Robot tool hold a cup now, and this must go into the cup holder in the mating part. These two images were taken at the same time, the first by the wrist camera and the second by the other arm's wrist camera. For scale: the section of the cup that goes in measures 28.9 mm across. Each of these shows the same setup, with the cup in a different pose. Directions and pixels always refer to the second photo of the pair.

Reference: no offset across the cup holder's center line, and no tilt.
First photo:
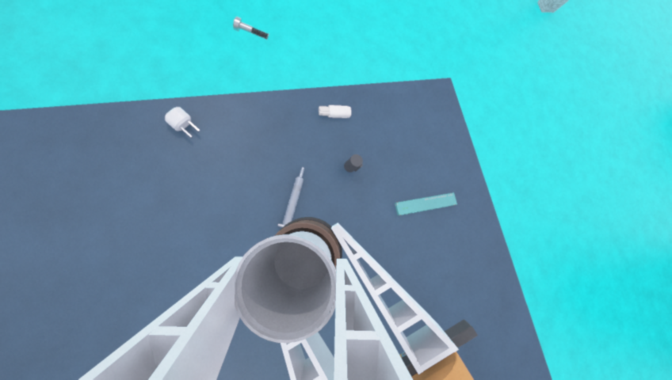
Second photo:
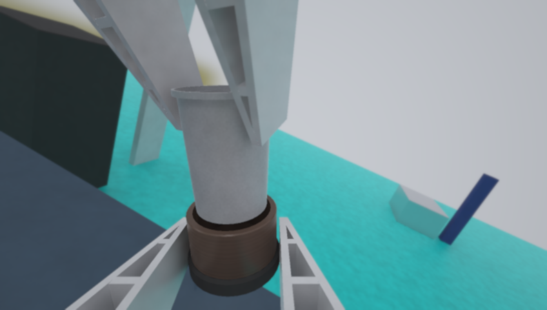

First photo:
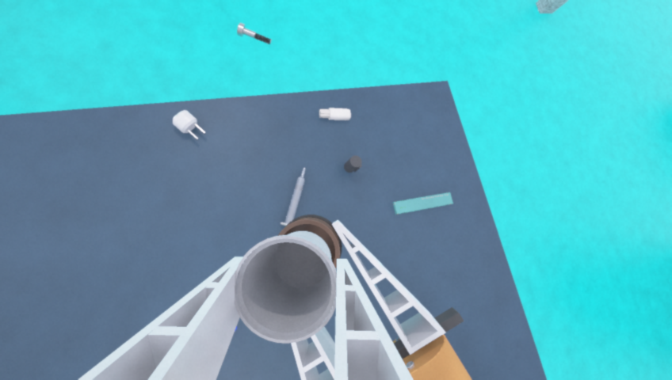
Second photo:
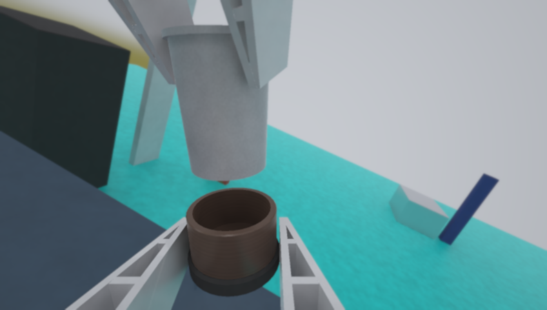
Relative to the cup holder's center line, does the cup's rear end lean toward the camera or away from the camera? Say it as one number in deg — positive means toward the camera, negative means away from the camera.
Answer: 0

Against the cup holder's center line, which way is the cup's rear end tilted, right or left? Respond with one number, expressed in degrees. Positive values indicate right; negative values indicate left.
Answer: 0

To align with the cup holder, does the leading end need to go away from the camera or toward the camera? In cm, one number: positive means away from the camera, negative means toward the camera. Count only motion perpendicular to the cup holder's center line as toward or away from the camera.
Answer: 0.0

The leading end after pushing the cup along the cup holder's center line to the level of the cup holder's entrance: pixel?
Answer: (232, 207)

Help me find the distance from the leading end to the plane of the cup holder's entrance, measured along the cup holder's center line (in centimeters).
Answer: 1.9 cm

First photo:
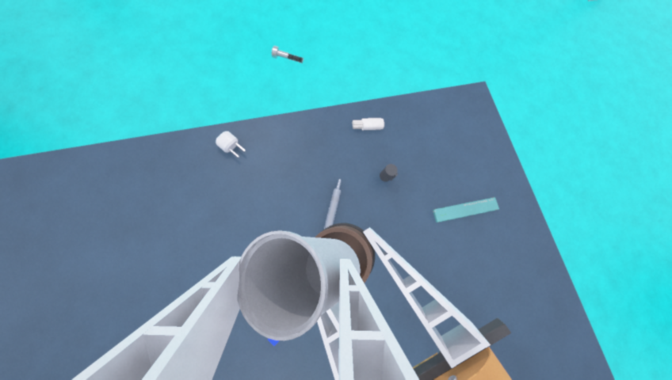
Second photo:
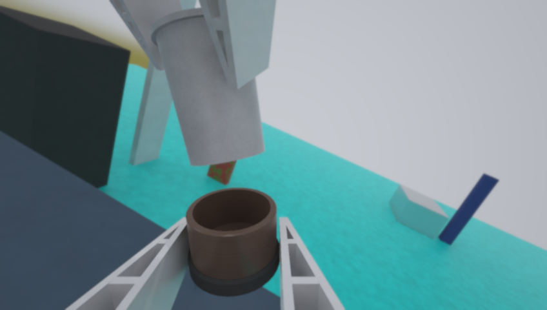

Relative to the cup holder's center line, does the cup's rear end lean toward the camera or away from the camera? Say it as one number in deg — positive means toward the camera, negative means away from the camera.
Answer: -13

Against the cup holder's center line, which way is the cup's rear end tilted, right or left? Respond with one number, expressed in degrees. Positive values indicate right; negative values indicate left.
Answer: -7

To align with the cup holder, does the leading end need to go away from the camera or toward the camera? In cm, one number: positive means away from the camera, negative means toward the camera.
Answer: 0.0

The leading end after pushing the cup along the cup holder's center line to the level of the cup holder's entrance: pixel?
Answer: (231, 207)

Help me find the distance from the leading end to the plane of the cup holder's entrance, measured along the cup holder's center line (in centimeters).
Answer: 2.3 cm

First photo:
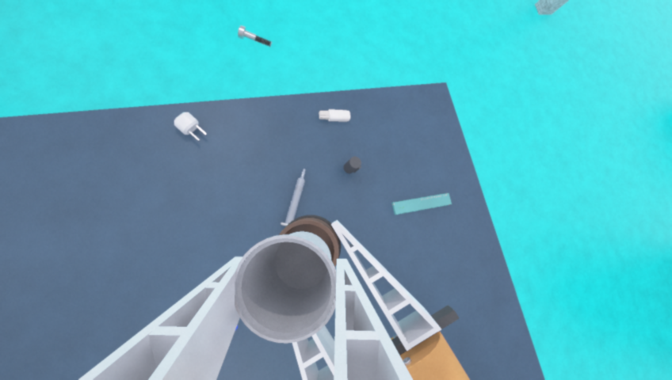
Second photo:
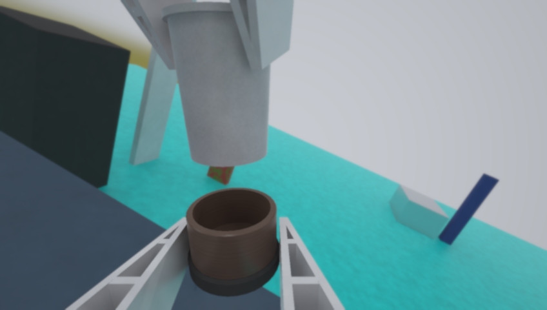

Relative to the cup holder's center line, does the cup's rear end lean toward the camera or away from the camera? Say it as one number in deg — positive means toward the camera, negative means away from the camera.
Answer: 0

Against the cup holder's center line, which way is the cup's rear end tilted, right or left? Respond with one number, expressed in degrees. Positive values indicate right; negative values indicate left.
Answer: 0

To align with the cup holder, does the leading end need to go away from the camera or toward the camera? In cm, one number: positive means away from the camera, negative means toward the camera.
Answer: 0.0

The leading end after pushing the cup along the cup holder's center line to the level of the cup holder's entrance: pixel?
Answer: (233, 207)

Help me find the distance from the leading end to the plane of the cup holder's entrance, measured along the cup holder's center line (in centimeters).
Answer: 2.4 cm

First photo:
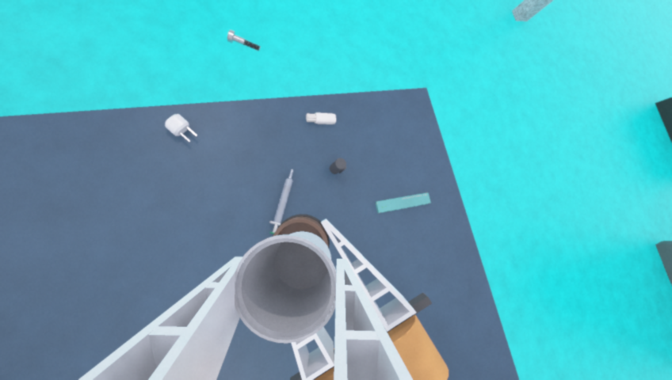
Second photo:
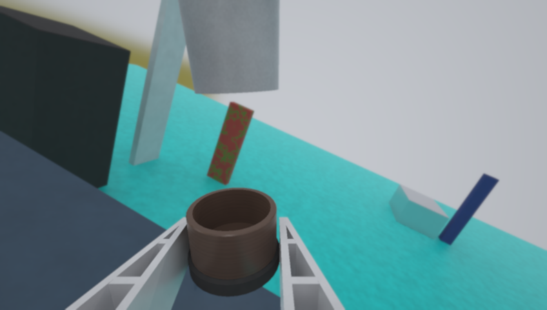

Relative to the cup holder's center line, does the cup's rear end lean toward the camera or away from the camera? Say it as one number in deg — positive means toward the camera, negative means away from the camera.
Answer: -2

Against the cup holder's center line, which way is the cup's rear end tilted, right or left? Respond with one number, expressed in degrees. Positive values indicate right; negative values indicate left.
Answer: -2

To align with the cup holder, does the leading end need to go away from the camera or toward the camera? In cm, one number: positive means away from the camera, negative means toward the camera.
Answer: 0.3

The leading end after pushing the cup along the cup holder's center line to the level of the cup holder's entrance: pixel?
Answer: (243, 209)

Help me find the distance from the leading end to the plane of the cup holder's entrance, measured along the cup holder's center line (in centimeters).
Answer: 4.8 cm

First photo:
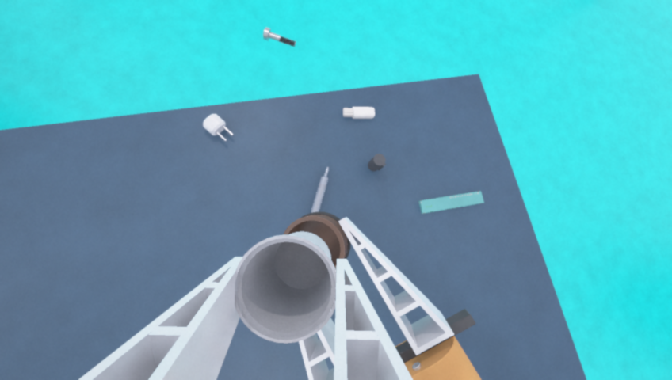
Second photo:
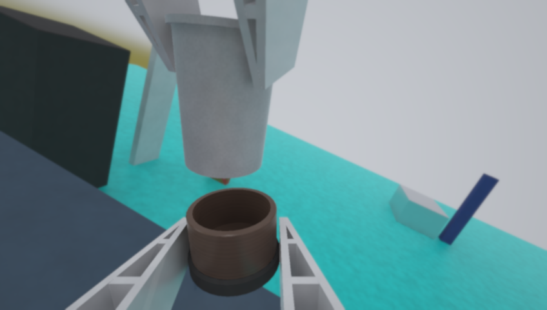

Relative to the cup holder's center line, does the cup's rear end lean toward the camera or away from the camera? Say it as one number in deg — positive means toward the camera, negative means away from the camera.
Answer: 4

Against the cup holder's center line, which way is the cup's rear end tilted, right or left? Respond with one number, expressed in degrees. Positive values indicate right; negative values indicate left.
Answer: 5

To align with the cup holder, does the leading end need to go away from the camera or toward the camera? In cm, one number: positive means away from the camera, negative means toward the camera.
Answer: 0.1

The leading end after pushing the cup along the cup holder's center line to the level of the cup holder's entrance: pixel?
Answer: (227, 209)

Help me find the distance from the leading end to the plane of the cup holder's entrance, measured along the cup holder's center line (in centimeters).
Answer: 2.2 cm
